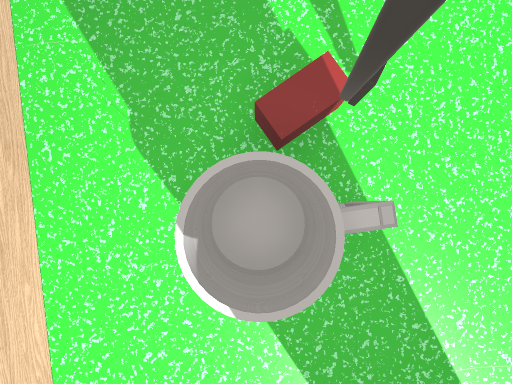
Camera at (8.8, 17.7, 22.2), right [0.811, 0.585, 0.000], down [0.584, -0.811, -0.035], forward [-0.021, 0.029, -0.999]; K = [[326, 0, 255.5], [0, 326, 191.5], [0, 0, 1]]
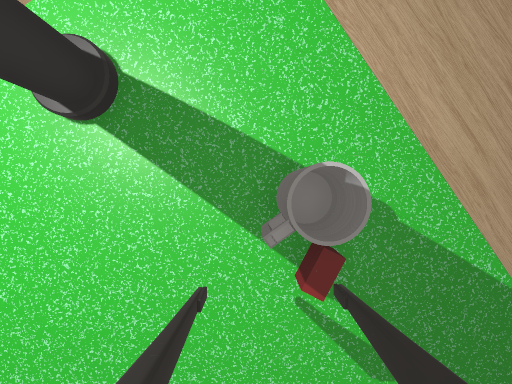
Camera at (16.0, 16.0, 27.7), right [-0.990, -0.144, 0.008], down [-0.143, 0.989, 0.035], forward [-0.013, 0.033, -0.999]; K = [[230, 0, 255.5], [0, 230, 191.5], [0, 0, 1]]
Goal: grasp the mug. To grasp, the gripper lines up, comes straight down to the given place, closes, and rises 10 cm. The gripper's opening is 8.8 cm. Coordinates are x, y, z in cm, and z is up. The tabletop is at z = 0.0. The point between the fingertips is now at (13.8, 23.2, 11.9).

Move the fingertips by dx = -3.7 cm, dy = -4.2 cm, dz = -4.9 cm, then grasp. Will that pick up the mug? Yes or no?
Yes
